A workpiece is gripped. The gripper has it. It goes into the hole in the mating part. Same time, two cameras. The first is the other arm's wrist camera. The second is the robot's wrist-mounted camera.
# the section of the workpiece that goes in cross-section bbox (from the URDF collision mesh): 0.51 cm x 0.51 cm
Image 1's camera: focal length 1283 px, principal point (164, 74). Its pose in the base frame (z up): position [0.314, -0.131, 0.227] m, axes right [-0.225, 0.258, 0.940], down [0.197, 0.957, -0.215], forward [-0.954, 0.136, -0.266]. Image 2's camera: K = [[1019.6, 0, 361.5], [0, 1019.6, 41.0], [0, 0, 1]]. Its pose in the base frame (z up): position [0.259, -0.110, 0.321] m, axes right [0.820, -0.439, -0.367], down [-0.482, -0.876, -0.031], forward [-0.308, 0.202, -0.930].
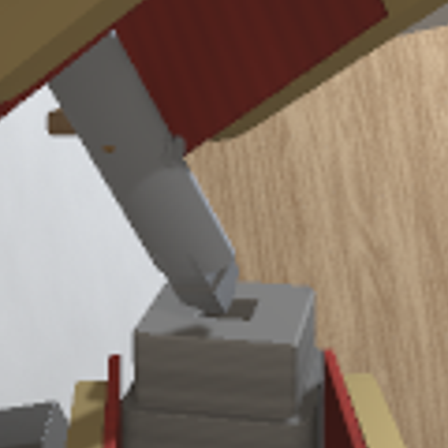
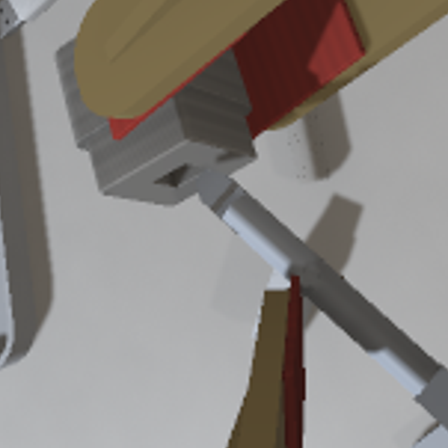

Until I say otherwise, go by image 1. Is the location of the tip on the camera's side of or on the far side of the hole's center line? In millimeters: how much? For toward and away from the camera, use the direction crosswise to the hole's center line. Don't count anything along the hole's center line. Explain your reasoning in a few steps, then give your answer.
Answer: Image 1: tip at (221, 305), hole at (227, 308)
Image 2: tip at (201, 175), hole at (181, 176)
Let g be the gap along the axis, d the offset away from image 1's camera, and s the offset to the right in image 1
s ≈ -0.6 mm
In image 1 it looks 0.2 mm out along the axis: 0.93 g + 0.37 d = 0.2
In image 2 it looks 2.8 mm across the axis (right is positive): -0.73 d - 0.69 s = 2.8
Solving: g = 1.5 mm, d = -3.3 mm
So: Camera's side, 3.3 mm

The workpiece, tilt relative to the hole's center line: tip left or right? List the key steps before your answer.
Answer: Tip at (221, 305)
30 mm back along its center line: (99, 92)
If it were straight, that would be at (218, 34)
The difference has a component of 115.3 px left
At about 9.84 px/mm, that's 115.3 / 9.84 = 11.7 mm
Its tail end leans asin(11.7 / 30) = 23° that way, so its tip points right
So: Right

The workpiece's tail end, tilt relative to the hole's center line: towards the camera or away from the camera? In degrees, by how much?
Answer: Towards, 20 degrees

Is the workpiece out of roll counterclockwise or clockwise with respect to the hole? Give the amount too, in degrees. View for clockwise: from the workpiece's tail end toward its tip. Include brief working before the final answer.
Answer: Across its tip, its midline runs from (217, 313) to (225, 298)
Matched to the hole, that would run from (220, 312) to (222, 298)
So it's rolled about 19° clockwise
So: Clockwise, 19 degrees
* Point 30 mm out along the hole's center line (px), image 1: (224, 43)
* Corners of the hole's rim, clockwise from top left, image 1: (207, 296), (257, 300), (248, 319), (196, 316)
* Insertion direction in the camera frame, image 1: [0.02, 0.98, 0.20]
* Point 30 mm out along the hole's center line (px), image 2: (239, 374)
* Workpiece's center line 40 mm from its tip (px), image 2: (409, 364)
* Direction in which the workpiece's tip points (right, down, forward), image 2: [-0.75, -0.63, 0.20]
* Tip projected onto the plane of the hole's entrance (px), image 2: (198, 166)
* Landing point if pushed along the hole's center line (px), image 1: (221, 319)
